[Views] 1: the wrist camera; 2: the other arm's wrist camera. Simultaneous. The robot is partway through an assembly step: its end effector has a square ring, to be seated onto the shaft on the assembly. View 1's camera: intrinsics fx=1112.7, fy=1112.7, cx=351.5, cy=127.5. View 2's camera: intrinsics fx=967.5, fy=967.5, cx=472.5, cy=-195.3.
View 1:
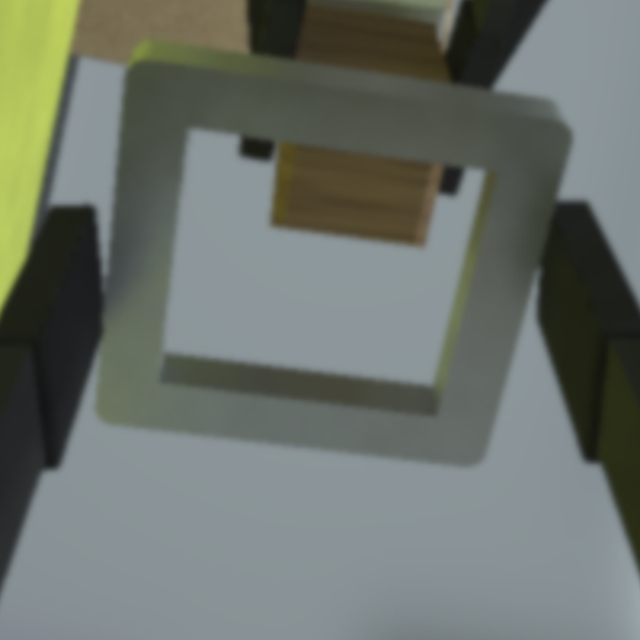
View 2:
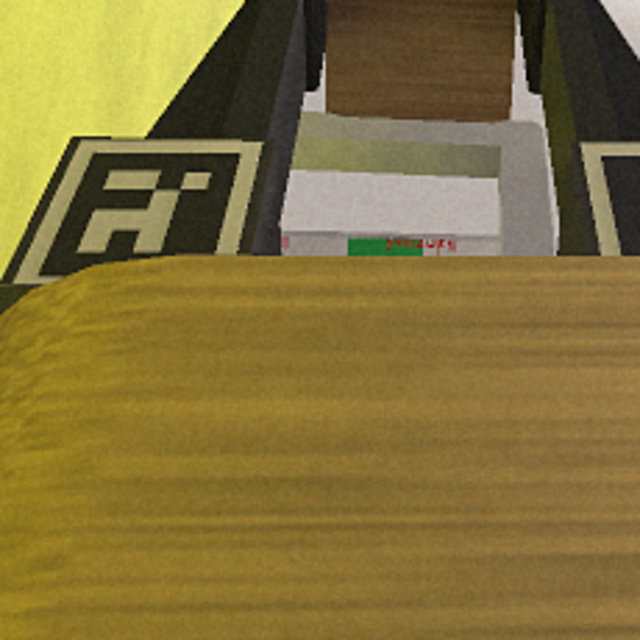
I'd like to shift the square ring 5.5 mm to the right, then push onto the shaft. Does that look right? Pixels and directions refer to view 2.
Yes. It's already straight, so go ahead.
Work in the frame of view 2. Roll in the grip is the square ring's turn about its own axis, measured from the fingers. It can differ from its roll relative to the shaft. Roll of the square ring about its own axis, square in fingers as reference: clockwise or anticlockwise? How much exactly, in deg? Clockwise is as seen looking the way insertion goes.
Clockwise, 9 degrees
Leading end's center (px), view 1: (321, 254)
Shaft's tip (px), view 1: (361, 175)
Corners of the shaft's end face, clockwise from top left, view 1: (304, 104), (441, 124), (414, 241), (284, 224)
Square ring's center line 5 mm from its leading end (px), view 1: (320, 276)
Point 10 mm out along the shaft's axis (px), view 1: (363, 209)
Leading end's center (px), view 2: (381, 215)
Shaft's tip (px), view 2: (423, 78)
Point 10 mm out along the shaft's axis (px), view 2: (421, 141)
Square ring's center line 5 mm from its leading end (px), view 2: (380, 244)
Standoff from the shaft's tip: 22.7 mm
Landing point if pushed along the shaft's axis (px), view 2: (383, 77)
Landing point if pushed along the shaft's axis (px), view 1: (322, 169)
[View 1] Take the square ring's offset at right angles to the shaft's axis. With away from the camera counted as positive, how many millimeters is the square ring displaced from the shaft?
-1.1 mm
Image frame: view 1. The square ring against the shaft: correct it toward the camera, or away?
away
